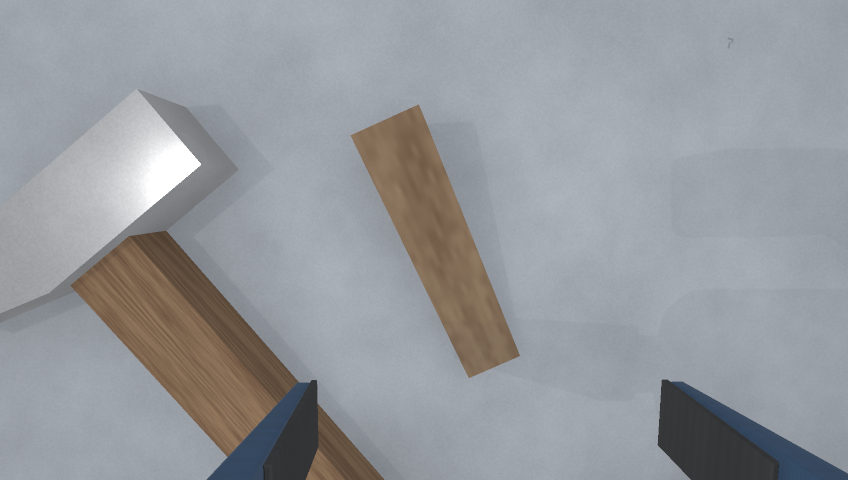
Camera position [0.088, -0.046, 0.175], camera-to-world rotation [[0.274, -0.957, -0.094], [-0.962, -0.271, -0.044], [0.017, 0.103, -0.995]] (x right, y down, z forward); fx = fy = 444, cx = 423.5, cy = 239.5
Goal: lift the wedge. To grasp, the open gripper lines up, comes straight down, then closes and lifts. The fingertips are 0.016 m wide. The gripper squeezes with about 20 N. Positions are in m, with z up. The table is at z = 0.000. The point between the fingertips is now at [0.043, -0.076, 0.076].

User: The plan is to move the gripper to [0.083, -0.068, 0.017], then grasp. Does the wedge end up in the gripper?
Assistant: Yes.

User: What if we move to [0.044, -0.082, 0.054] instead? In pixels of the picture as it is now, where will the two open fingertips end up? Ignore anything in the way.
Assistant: [357, 376] and [637, 375]

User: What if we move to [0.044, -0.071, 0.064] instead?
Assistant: [310, 381] and [616, 381]

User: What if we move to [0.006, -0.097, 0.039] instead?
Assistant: [376, 479] and [620, 478]

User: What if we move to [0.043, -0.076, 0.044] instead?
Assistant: [341, 361] and [602, 361]

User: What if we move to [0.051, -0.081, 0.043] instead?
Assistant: [364, 342] and [624, 342]

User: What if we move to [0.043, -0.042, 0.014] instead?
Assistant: [264, 307] and [481, 307]

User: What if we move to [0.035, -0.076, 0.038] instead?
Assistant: [337, 379] and [585, 378]
